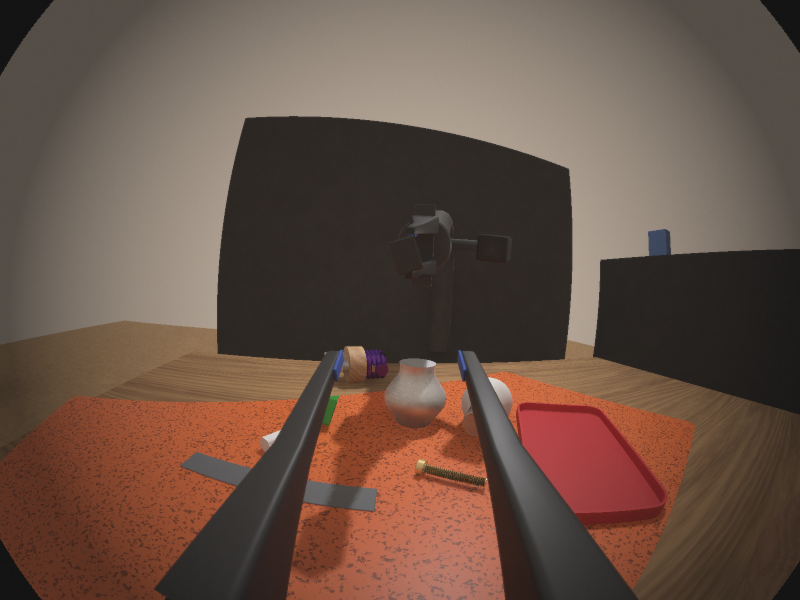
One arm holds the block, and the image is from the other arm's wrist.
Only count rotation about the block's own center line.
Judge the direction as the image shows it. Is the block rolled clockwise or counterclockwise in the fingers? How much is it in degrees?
Counterclockwise, 20 degrees

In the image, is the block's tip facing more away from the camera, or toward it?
Toward

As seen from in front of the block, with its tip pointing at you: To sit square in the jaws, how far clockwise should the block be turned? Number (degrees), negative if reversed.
20
